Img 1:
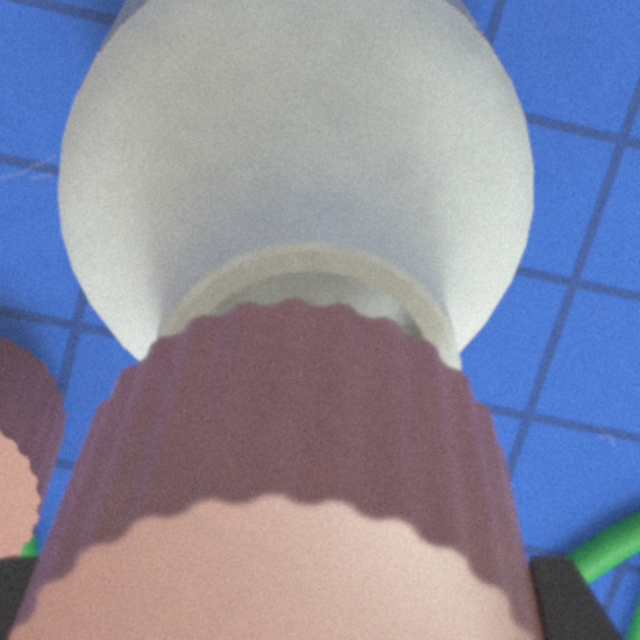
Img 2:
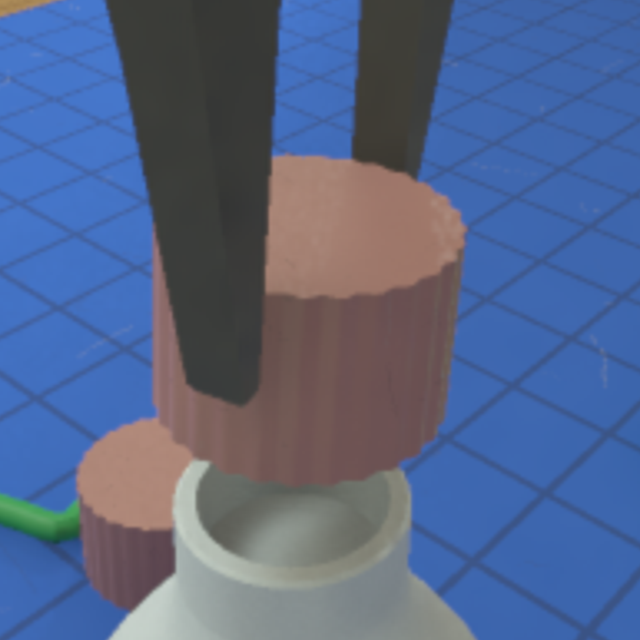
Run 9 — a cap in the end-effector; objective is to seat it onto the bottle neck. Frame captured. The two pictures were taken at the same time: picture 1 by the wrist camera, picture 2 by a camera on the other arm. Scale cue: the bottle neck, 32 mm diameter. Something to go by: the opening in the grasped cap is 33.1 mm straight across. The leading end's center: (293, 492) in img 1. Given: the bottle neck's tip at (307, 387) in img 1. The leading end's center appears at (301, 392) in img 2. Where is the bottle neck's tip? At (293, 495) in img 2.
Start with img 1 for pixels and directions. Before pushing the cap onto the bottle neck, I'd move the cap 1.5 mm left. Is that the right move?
No. That move goes the wrong way. Tilt the cap's rear end 3.7 deg right, pivoting on its leading end. Move the cap 1.5 mm right. Then guide it straight on.
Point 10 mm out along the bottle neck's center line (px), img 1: (309, 449)
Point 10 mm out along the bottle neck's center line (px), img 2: (293, 436)
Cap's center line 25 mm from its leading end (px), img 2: (310, 219)
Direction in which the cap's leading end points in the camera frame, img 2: [-0.07, 0.91, 0.42]
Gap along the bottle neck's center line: 16.2 mm
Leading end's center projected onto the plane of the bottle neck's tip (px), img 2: (300, 488)
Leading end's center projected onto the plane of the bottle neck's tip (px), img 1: (291, 386)
